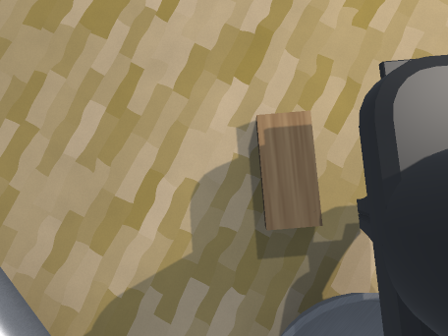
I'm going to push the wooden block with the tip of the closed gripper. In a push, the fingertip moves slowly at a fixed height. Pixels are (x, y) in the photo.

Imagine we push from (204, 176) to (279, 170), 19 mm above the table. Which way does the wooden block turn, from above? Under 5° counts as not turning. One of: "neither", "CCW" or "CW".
neither
